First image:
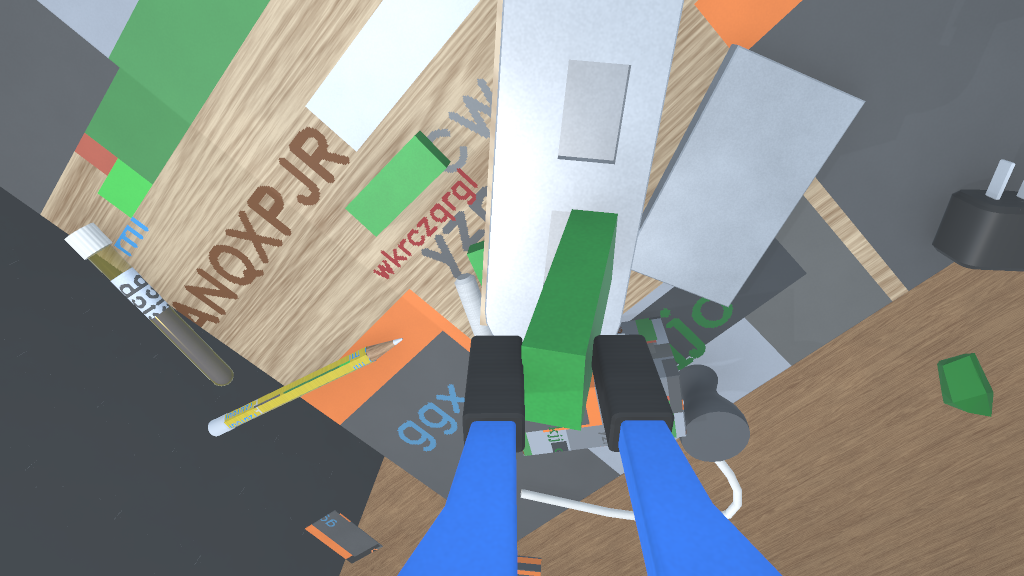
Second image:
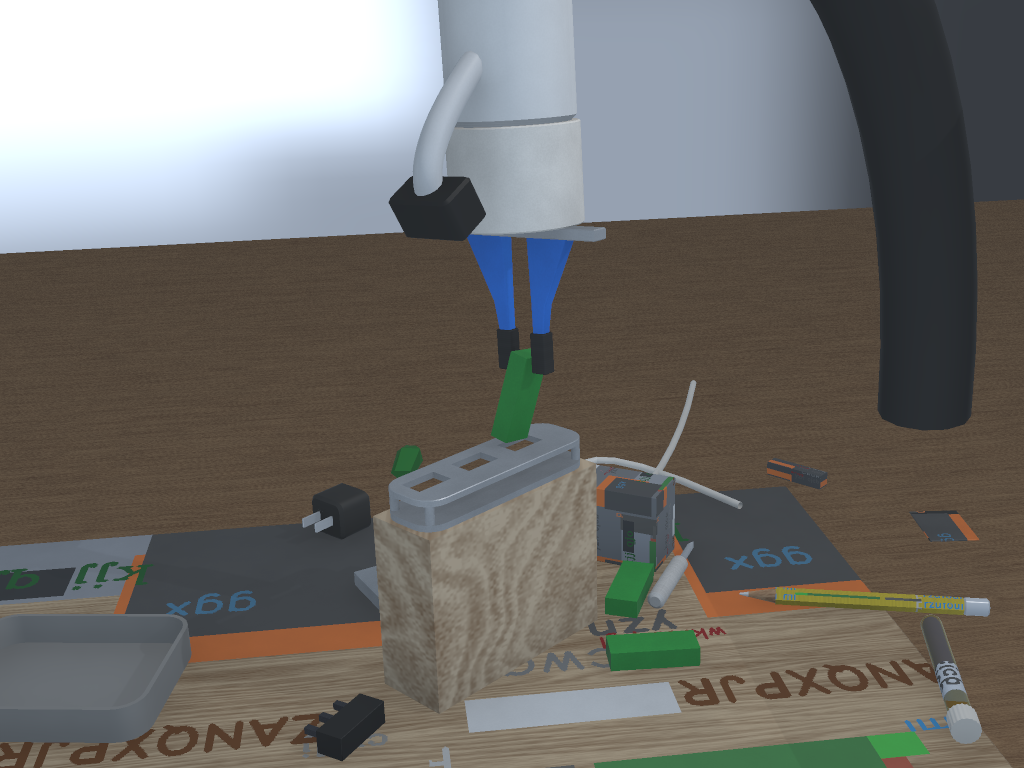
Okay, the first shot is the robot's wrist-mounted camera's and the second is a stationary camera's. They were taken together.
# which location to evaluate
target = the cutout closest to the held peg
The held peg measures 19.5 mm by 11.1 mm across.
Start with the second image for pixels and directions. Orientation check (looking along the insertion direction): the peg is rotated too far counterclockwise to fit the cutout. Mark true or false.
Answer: True
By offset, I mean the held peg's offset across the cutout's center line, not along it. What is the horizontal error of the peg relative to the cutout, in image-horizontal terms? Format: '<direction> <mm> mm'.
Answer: left 5.8 mm
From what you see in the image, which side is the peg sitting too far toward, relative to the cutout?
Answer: The left
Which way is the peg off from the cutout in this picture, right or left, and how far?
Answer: Left, 5.8 mm
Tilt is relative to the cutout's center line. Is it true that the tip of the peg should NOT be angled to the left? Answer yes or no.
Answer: yes
